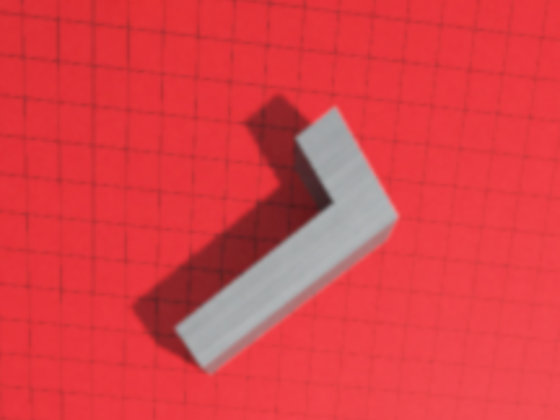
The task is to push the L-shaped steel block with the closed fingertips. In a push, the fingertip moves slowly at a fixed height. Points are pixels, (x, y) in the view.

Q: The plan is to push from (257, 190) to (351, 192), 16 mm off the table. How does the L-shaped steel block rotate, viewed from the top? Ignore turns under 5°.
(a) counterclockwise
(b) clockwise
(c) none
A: b
